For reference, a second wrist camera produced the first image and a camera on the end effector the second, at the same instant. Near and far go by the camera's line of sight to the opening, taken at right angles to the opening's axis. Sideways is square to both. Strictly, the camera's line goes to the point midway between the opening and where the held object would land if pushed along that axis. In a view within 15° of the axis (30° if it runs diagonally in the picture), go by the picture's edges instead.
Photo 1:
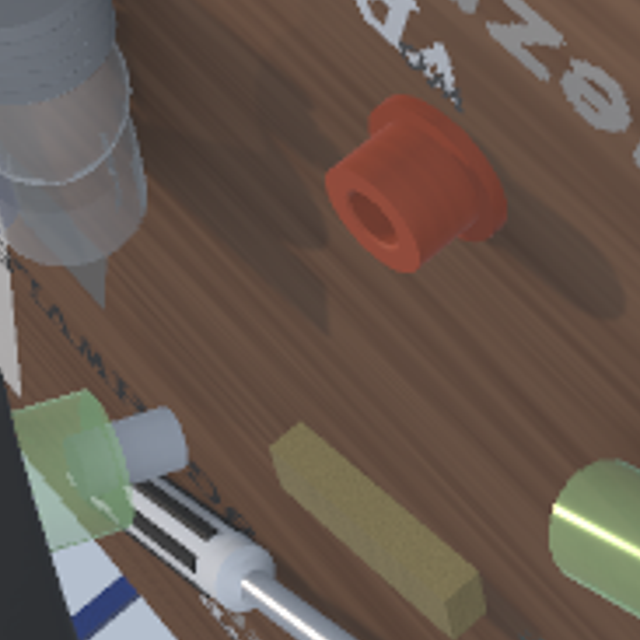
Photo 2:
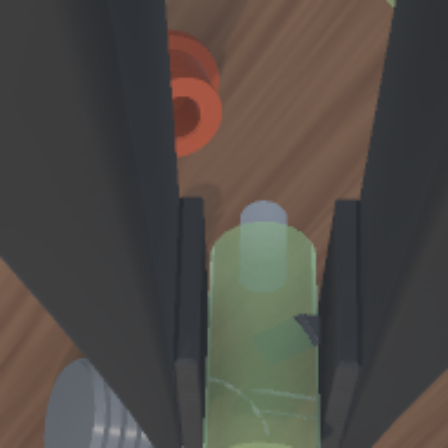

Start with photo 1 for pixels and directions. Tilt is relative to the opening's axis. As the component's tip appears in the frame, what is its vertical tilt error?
Tip tilted down
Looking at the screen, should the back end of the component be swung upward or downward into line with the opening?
downward
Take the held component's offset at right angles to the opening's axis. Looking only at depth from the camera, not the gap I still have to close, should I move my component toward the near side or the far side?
Toward the far side.
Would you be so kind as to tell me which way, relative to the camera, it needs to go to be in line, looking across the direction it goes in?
Away from the camera
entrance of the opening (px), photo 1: (371, 220)
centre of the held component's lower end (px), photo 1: (175, 436)
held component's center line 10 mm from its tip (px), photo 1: (74, 468)
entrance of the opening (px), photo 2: (179, 118)
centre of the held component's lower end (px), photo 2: (263, 216)
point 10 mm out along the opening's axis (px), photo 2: (199, 157)
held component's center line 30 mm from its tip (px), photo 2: (261, 413)
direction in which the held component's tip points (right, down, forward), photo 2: [0.03, -0.85, 0.52]
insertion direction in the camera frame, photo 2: [-0.28, -0.73, 0.63]
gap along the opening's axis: 29.2 mm
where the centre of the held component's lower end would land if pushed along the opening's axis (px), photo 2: (197, 95)
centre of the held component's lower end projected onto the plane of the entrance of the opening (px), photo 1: (402, 251)
